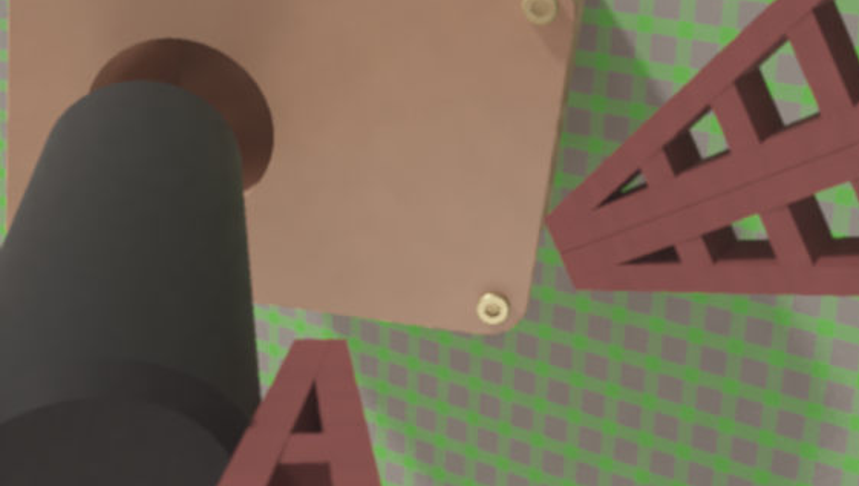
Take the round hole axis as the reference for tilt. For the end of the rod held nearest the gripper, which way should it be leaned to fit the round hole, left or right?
left
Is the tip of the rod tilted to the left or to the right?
The tip is tilted to the left.
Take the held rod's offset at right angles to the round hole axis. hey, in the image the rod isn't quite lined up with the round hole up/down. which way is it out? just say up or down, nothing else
down
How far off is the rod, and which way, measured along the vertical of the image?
1.0 mm toward the bottom
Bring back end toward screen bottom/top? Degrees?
Toward screen top, 3.1°
